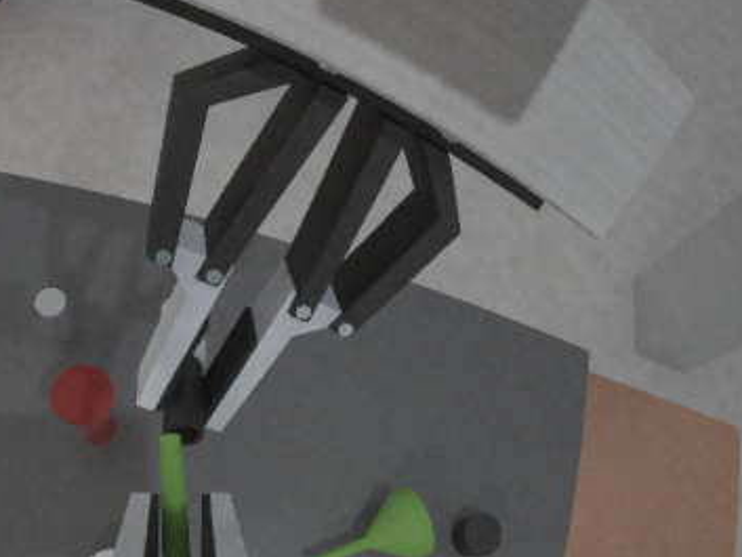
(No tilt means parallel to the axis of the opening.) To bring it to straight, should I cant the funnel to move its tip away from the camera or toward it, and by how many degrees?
Tip away from the camera, 11.9°
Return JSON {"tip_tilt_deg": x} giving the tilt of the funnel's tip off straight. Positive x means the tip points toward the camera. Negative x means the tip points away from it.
{"tip_tilt_deg": 11.9}
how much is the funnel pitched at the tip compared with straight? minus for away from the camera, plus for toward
+11.9°
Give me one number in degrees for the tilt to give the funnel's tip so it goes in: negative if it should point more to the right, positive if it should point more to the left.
-3.7°
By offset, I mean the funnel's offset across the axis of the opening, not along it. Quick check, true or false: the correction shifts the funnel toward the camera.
False
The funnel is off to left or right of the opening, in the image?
Left
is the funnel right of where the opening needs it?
no
